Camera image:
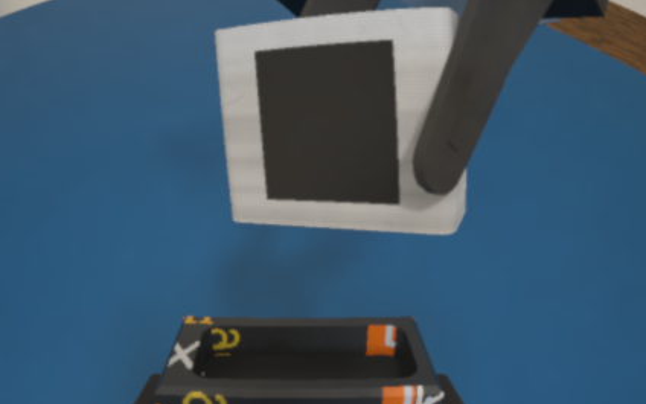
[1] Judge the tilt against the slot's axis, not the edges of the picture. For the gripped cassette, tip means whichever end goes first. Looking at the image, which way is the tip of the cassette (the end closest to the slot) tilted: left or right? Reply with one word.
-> right

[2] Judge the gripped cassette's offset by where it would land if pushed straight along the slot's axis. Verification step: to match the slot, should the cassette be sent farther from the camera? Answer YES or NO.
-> NO

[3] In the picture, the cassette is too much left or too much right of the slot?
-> Too much right

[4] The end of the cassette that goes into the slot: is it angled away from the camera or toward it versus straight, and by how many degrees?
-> Toward the camera, 3°

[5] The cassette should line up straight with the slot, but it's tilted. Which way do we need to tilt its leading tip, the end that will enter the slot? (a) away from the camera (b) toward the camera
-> a

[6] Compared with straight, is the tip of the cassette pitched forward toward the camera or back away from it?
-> The tip is pitched forward toward the camera.
